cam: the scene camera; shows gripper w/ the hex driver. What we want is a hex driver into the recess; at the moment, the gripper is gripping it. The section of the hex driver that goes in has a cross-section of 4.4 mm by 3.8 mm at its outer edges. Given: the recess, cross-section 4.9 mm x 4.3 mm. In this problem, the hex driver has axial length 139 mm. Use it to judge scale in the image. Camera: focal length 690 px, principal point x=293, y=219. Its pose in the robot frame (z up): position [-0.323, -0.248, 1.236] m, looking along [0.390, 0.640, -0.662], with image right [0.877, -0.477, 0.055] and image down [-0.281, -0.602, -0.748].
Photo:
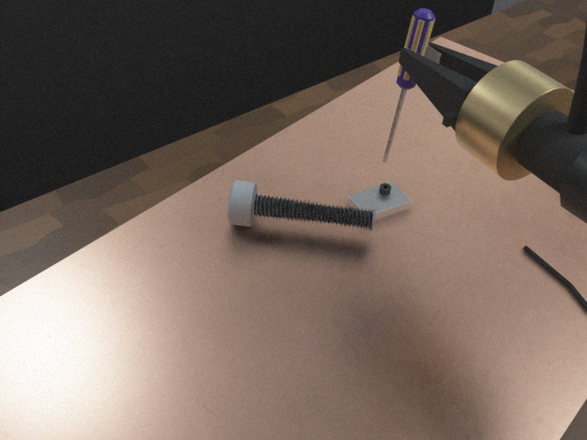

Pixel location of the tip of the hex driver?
x=384, y=161
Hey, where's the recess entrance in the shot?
x=385, y=186
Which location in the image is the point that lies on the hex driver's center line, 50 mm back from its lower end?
x=398, y=112
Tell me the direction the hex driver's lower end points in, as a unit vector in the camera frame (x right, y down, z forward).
[-0.14, 0.78, 0.61]
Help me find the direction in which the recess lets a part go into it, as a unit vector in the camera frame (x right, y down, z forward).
[-0.05, 0.75, 0.66]
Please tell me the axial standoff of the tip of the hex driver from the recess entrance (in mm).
23.0 mm
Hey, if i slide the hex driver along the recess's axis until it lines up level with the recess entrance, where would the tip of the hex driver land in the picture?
x=381, y=182
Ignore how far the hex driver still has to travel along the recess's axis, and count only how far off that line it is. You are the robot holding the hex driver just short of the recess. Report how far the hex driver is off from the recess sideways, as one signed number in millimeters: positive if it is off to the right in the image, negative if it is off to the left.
-4.6 mm
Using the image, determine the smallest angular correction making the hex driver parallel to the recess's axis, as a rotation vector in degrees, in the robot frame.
[1, -6, 0]
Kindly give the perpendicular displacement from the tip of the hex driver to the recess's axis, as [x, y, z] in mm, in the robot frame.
[-0.1, -7.3, 0.0]
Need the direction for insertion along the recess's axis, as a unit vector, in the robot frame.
[0.00, 0.00, -1.00]
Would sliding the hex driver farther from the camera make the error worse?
Yes
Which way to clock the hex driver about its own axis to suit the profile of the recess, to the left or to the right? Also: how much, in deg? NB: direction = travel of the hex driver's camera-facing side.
Hard to tell from this view: probably between 62° left and 17° right. A closer look or another angle would help.
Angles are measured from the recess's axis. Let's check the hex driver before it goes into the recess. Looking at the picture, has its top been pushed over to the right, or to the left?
Right
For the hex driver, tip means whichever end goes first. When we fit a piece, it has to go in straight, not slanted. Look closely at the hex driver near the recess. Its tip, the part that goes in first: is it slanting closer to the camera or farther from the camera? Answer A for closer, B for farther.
A
